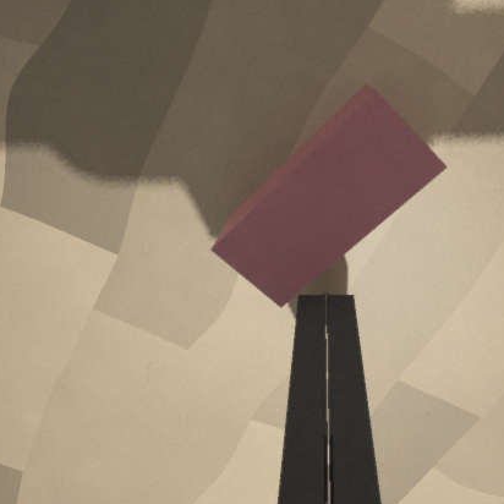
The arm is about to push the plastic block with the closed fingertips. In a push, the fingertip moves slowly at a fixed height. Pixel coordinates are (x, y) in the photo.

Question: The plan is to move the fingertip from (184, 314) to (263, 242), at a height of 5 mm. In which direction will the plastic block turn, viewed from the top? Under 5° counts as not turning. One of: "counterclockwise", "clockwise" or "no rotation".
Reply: no rotation
